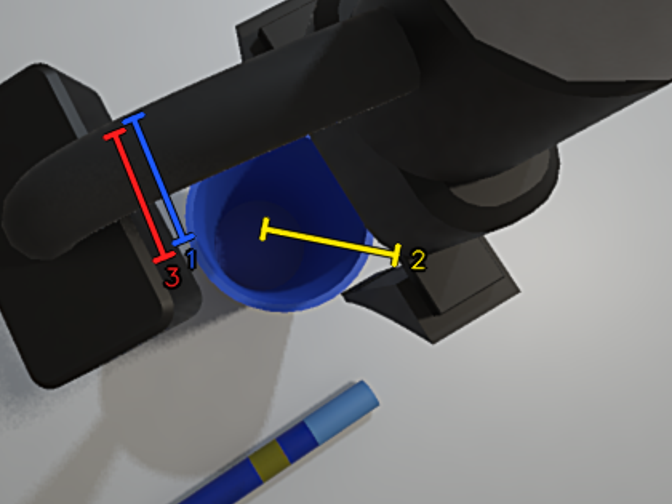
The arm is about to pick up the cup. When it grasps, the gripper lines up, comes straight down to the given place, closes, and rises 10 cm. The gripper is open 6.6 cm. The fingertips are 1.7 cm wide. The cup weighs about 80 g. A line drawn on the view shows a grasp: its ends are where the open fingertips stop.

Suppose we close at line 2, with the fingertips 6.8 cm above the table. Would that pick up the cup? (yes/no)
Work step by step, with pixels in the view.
Open fingertips: [264, 228] and [396, 255]
Way in: clear.
The fingers overlap it by 3.2 cm from their tips.
Width at the pads: 0.5 cm
Once gripped, the pads press on it about 10° from head-on.
Weight: about 80 g
Center of mass: [267, 233], 3.9 cm horizontally from the middle of where it's gripped
The pads can hold that.
Answer: yes
